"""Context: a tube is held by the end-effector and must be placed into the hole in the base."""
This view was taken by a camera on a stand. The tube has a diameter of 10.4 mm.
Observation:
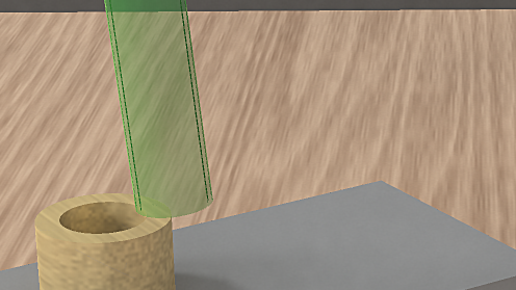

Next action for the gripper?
Tilt the tube's back end 5 degrees to the right, pivoting on its lower end. Shift the tube 9.7 mm to the left and 8.5 mm further from the camera. Then push it straight in.
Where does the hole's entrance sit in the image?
(103, 217)
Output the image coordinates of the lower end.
(174, 203)
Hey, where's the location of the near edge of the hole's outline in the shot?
(103, 233)
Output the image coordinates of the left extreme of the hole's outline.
(59, 219)
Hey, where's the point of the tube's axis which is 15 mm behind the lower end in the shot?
(158, 96)
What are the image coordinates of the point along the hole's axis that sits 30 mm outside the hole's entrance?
(89, 5)
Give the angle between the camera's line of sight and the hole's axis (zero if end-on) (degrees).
69
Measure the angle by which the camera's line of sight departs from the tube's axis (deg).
70
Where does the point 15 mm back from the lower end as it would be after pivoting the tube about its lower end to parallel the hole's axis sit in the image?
(169, 96)
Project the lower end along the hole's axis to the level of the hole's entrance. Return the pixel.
(175, 236)
